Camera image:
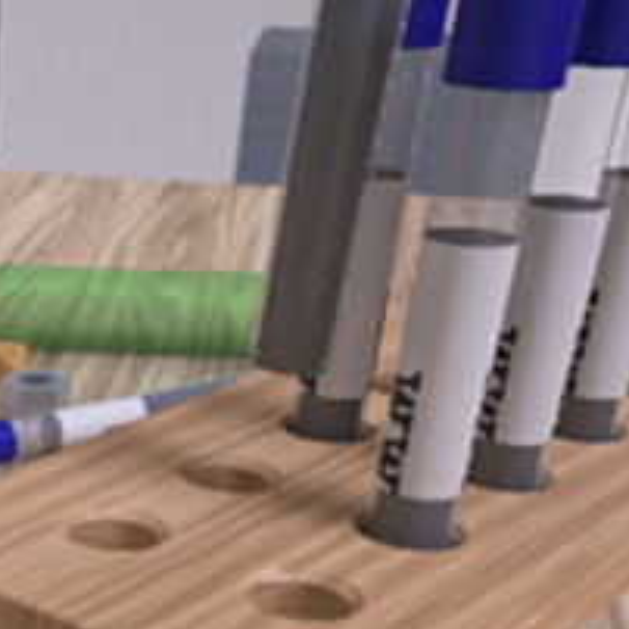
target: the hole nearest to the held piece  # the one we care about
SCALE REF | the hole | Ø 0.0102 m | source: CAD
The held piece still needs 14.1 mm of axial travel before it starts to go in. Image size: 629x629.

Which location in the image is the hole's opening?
x=229, y=473
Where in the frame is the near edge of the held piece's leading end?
x=287, y=375
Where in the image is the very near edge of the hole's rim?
x=226, y=489
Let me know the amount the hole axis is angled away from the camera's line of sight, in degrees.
69
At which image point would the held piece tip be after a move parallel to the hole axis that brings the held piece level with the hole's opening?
x=270, y=485
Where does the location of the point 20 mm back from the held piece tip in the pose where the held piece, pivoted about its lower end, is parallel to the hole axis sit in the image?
x=317, y=176
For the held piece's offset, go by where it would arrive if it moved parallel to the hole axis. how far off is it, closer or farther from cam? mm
closer, 2 mm
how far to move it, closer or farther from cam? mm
farther, 2 mm
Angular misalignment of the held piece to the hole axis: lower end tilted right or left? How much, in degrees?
3° left
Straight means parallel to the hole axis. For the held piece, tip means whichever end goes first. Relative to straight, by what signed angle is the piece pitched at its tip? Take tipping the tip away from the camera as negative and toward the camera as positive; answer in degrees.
+3°
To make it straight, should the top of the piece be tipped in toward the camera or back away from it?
It should be tipped 3 degrees in toward the camera.
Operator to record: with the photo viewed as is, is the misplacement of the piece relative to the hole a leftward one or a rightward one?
Rightward
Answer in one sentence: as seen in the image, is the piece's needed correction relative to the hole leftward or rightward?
Its needed correction is leftward.
